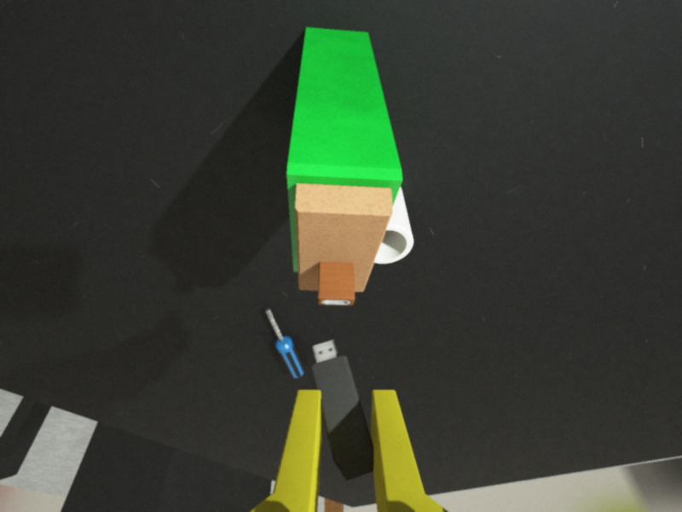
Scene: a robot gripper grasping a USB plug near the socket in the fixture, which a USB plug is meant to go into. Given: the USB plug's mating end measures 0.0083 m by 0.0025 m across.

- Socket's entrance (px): (336, 302)
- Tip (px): (323, 343)
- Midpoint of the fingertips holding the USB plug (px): (346, 417)
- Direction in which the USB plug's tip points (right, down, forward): [-0.28, -0.84, 0.46]
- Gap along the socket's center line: 11 mm
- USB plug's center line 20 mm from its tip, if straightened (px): (321, 402)
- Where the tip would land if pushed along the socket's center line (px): (323, 313)
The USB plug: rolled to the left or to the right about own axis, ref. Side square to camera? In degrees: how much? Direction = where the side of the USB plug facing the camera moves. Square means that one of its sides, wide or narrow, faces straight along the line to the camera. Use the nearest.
Right, 1.7°
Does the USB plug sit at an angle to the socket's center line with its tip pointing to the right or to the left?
Left
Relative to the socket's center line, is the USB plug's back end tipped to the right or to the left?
Right
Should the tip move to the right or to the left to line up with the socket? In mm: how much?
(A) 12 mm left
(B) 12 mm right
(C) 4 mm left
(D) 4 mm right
D
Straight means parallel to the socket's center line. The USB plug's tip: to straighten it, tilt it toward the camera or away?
Toward, by 2.6°.
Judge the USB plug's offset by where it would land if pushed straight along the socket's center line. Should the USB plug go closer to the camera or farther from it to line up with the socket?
Closer
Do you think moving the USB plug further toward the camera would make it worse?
No
